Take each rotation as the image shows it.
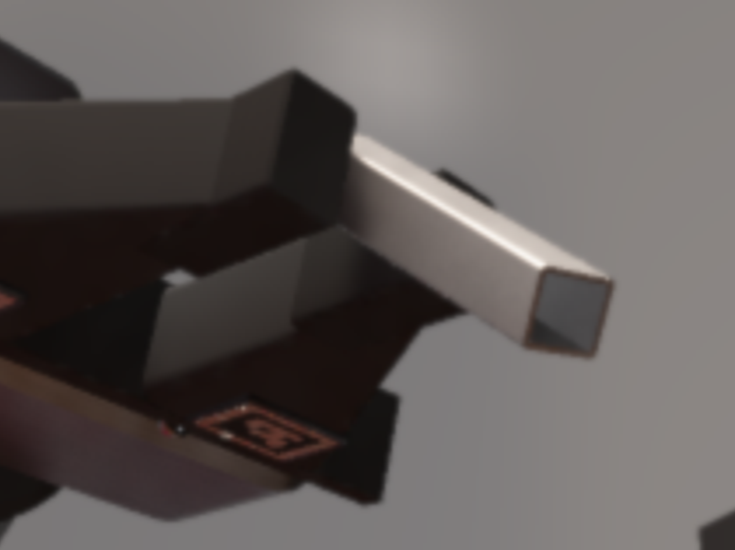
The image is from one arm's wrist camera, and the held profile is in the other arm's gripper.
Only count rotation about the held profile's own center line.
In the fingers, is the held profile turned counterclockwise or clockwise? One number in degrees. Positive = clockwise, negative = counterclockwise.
-19
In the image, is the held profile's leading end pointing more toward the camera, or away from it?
Toward
